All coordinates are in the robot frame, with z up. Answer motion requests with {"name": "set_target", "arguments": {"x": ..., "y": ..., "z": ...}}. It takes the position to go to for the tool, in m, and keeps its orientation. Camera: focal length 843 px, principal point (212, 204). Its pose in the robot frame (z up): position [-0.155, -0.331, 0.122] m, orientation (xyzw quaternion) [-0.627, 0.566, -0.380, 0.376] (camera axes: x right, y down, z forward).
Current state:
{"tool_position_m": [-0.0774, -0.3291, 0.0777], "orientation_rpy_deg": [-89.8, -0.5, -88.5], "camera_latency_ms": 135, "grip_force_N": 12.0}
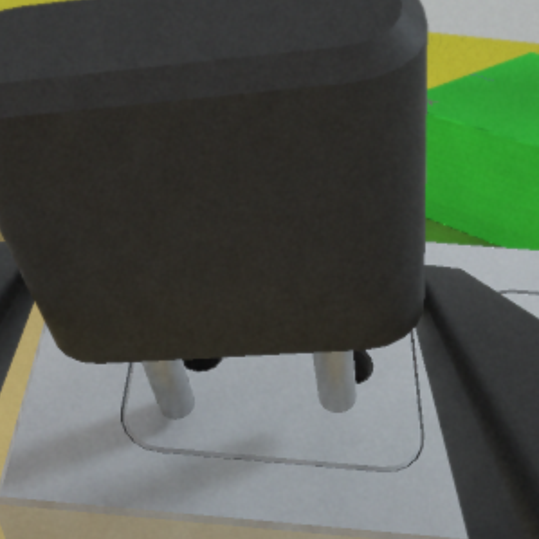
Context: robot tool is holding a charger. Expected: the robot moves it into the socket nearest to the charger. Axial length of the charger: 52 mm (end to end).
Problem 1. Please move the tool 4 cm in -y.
{"name": "set_target", "arguments": {"x": -0.0774, "y": -0.3691, "z": 0.0777}}
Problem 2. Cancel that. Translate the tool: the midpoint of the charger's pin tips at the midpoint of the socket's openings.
{"name": "set_target", "arguments": {"x": -0.0684, "y": -0.3311, "z": 0.0779}}
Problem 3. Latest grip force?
12.0 N
